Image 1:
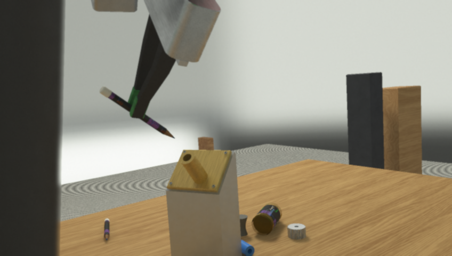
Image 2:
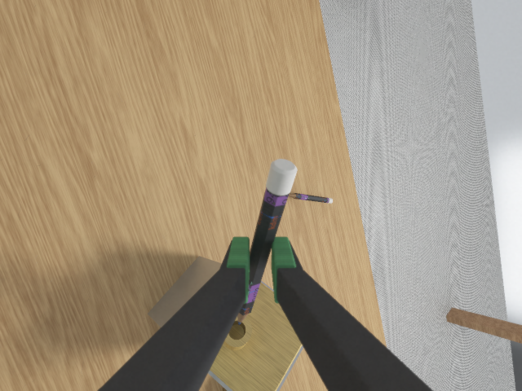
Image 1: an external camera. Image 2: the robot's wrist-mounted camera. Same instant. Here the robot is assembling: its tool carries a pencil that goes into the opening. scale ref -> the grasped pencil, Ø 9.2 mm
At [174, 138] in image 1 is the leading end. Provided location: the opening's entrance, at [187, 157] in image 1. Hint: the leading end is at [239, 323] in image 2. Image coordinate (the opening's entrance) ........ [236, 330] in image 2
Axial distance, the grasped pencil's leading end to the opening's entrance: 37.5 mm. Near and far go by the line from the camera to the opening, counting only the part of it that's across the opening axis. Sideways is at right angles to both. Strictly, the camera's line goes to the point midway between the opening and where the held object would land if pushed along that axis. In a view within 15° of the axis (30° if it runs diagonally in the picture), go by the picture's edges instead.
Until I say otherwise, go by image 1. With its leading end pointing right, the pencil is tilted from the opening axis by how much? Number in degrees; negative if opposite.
19

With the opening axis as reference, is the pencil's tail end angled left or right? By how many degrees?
left, 19°

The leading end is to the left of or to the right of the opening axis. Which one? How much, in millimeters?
right, 0.6 mm

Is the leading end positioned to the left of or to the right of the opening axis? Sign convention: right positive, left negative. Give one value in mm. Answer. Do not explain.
0.6
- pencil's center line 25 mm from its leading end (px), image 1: [159, 127]
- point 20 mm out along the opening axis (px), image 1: [180, 147]
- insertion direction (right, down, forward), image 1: [0.35, 0.66, 0.67]
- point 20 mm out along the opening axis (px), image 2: [238, 326]
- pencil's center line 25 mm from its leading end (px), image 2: [246, 299]
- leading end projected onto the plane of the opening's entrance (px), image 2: [236, 331]
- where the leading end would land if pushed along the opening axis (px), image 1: [187, 157]
